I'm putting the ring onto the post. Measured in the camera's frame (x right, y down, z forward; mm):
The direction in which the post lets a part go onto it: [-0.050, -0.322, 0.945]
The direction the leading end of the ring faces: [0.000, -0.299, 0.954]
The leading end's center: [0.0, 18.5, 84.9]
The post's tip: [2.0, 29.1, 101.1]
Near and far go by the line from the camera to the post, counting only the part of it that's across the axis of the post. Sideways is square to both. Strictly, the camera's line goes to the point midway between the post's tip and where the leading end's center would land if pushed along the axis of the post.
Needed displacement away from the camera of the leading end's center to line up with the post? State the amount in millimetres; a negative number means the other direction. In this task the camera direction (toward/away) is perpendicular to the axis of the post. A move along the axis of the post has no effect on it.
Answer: 15.4
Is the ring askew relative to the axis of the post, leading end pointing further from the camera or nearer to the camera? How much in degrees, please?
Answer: Further, 2°
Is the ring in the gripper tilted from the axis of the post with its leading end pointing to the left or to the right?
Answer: Right
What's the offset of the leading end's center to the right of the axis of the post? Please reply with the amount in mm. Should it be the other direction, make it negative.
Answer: -1.1
